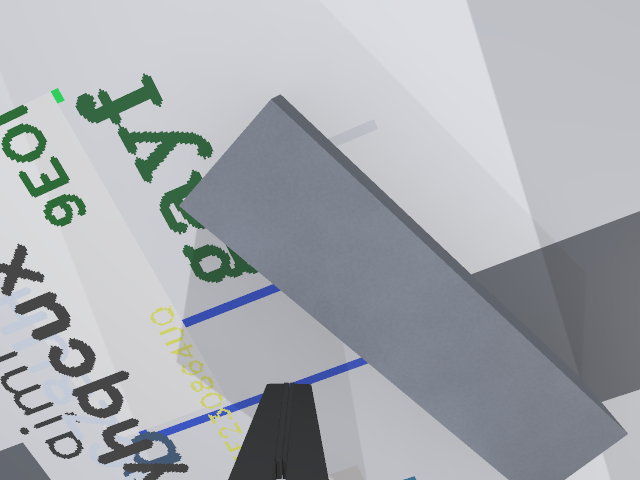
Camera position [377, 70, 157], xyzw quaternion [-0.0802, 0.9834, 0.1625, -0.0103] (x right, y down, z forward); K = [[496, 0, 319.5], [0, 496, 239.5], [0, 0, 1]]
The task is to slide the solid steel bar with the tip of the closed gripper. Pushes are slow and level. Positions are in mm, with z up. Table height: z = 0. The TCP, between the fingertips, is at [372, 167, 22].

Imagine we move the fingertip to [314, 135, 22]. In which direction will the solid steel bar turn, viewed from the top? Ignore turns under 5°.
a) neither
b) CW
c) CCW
c

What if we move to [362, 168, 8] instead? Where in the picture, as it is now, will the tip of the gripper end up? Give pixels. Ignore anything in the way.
[318, 374]

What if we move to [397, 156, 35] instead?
[207, 374]

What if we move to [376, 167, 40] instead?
[273, 428]
